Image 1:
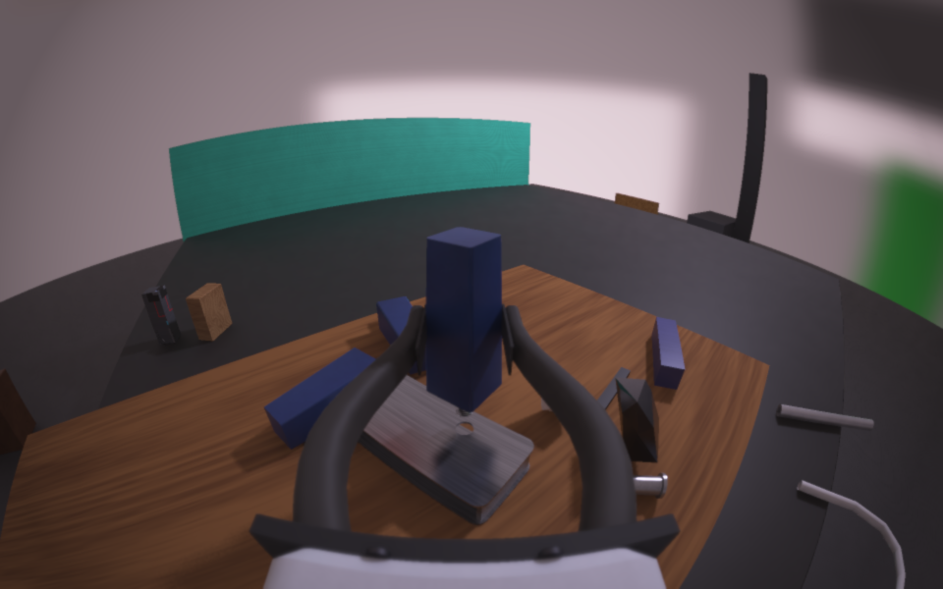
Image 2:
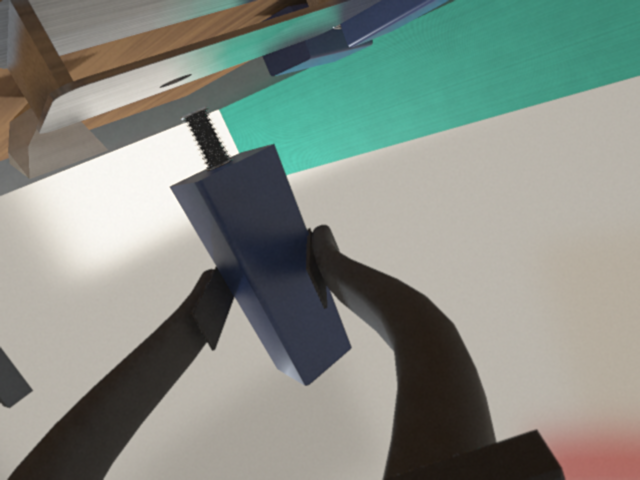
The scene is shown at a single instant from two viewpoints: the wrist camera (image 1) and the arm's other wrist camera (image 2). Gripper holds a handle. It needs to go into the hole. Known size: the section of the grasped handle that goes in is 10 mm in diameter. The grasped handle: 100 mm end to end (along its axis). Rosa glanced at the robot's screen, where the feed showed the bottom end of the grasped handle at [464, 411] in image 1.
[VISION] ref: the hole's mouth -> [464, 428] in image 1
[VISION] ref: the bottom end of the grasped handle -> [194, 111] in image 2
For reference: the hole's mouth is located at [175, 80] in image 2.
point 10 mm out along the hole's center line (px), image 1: [464, 416]
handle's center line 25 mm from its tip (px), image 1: [464, 377]
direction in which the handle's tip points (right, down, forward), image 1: [0.00, 0.90, 0.43]
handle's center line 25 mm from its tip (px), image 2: [228, 182]
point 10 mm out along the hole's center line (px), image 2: [191, 112]
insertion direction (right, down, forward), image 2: [-0.38, -0.87, -0.30]
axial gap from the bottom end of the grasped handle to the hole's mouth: 10.2 mm
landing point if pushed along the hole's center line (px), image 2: [179, 80]
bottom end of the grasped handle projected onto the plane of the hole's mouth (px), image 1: [464, 424]
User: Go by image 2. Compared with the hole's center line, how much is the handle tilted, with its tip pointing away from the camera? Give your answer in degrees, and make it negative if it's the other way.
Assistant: 0
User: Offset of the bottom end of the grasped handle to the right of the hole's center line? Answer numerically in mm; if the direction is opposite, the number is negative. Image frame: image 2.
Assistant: 0.9
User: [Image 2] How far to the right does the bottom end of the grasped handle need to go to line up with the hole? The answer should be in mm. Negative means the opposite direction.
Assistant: -0.9
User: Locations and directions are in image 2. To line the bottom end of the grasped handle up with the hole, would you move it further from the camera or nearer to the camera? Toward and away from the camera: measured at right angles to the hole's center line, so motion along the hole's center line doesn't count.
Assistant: nearer
